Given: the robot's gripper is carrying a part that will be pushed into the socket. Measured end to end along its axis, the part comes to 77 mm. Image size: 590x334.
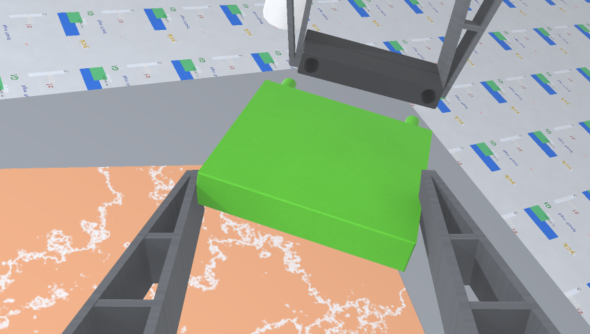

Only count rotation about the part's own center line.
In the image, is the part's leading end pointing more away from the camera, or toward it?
Away
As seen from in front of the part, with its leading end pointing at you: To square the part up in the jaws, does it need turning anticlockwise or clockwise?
Clockwise
